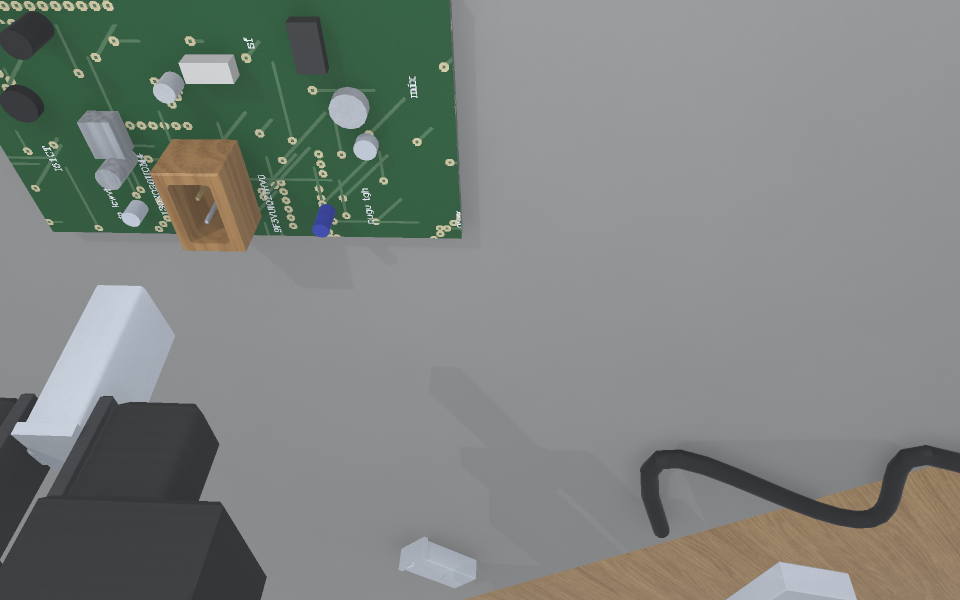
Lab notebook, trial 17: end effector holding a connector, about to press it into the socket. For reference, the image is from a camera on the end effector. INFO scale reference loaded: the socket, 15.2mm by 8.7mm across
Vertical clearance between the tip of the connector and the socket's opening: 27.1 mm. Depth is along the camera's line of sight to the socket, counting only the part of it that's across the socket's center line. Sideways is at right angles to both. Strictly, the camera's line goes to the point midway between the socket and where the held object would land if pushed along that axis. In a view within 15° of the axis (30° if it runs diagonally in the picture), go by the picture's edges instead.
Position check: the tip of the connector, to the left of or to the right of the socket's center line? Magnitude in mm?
left, 1.3 mm

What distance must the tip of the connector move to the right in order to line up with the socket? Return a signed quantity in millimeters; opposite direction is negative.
1.3

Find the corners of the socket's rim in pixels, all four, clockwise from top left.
[165, 184], [209, 185], [230, 243], [190, 243]

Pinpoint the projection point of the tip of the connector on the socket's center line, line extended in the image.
[147, 310]

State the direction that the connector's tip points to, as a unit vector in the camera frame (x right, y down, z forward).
[0.05, -0.78, 0.62]

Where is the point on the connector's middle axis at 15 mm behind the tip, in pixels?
[105, 383]

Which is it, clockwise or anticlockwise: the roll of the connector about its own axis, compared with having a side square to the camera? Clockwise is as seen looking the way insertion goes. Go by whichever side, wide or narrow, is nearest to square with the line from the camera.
anticlockwise

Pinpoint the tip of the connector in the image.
[138, 311]

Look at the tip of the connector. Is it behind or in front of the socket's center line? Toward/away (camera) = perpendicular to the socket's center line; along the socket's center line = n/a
behind

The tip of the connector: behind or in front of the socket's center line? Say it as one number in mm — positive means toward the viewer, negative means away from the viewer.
-1.4

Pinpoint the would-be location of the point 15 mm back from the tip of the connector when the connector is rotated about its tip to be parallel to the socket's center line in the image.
[101, 377]

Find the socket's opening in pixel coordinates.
[199, 215]

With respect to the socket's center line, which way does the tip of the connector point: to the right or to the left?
left

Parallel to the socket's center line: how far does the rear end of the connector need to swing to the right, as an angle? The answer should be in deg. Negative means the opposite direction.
-4

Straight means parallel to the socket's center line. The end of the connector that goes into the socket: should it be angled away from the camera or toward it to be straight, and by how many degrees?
Away from the camera, 5°

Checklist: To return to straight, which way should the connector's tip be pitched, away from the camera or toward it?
The tip should be pitched 5° away from the camera.

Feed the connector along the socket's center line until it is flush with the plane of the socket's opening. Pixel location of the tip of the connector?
[191, 216]
